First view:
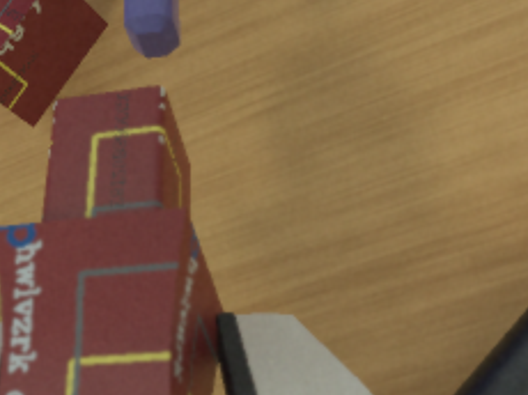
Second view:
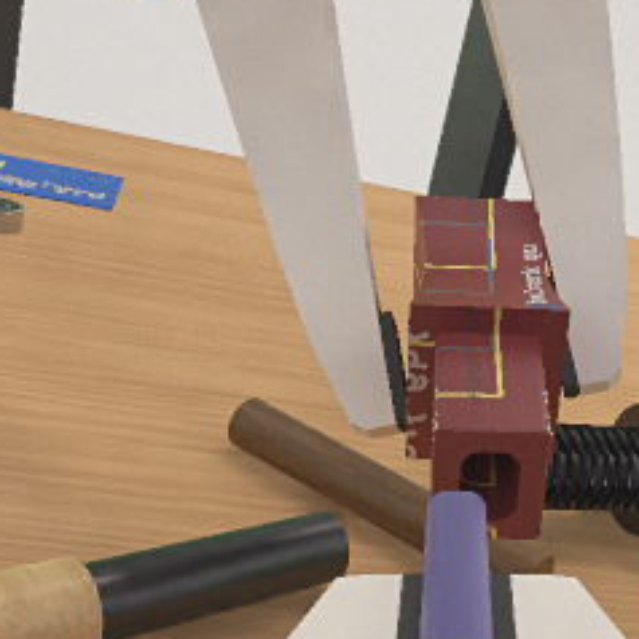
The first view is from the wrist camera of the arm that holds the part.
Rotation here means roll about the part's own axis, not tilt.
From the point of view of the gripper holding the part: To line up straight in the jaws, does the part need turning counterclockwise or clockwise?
Clockwise
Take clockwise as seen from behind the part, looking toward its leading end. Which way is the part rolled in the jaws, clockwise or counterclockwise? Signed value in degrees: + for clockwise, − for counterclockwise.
-13
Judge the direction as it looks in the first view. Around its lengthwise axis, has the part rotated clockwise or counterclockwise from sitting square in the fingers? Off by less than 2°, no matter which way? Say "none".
Counterclockwise
